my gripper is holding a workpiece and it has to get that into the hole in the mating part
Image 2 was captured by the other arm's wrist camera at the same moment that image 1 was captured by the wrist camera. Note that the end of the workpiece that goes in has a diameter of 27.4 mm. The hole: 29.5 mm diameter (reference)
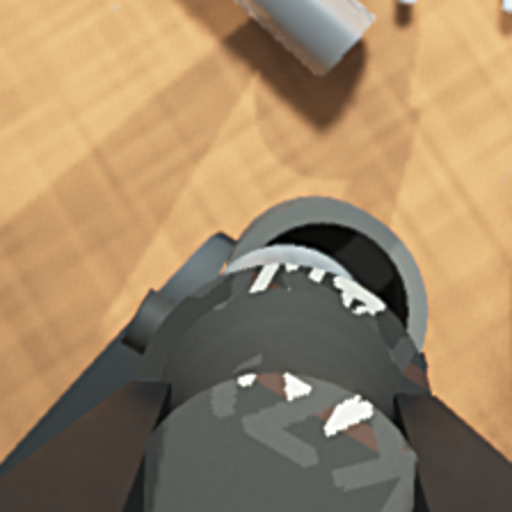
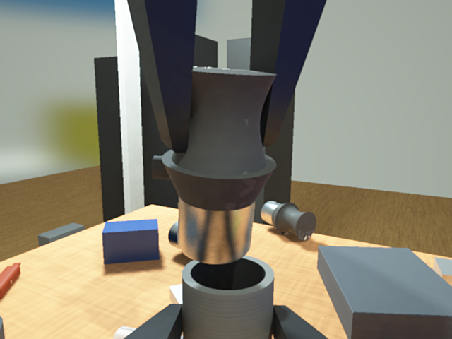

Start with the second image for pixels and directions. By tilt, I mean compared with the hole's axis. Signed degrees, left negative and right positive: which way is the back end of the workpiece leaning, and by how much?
+3°

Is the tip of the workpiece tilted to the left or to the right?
The tip is tilted to the left.

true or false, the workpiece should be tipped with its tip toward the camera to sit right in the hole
true

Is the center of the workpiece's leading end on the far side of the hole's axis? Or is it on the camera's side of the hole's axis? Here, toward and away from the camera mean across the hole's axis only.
Camera's side
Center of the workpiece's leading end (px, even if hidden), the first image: (285, 328)
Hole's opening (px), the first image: (322, 310)
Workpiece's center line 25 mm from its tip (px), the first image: (282, 389)
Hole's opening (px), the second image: (228, 271)
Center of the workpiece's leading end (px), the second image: (214, 244)
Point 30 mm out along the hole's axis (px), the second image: (228, 197)
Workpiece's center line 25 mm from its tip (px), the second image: (218, 182)
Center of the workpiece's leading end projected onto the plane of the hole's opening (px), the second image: (214, 276)
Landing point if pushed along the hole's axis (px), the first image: (283, 316)
